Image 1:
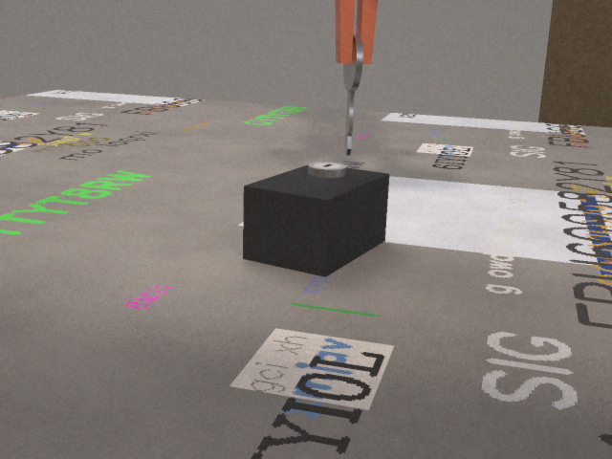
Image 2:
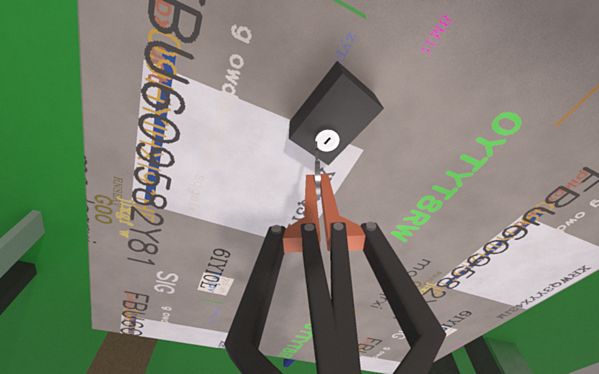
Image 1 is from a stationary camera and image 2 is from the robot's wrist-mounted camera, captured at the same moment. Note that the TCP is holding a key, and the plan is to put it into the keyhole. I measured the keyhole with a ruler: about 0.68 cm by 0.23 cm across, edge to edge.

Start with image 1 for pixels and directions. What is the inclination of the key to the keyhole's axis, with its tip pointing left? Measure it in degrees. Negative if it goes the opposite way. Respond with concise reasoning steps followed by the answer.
Tip at x=347, y=155
50 mm back along its center line: x=354, y=39
If it were straight, that would be at x=353, y=38
The difference has a component of 0.6 px right
At about 2.34 px/mm, that's 0.6 / 2.34 = 0.3 mm
Its rear end leans asin(0.3 / 50) = 0° that way
=> 0
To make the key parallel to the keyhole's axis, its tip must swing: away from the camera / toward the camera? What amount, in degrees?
Away, 8 degrees
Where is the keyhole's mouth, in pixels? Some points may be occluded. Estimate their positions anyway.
x=327, y=165
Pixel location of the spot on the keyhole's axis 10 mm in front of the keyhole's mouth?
x=328, y=143
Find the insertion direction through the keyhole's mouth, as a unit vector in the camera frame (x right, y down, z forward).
[-0.03, 0.96, 0.28]
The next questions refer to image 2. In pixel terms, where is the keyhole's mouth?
x=327, y=140
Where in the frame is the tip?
x=316, y=141
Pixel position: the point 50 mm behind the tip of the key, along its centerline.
x=317, y=192
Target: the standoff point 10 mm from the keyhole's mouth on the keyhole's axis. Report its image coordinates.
x=328, y=147
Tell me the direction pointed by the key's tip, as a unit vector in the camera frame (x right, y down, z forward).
[0.01, -0.71, 0.71]
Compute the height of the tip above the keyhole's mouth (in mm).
5.1 mm
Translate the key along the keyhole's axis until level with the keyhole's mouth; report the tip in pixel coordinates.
x=315, y=138
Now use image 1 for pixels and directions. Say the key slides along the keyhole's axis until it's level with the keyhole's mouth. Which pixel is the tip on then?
x=347, y=166
